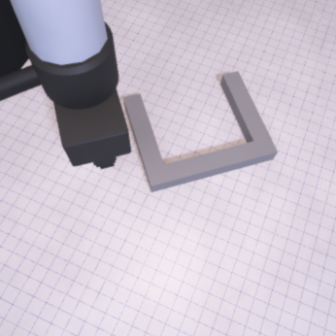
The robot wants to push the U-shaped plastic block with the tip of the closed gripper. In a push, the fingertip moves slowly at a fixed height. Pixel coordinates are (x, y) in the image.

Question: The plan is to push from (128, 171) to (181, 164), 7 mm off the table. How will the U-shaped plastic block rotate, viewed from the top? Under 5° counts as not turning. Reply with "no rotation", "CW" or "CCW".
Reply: CCW
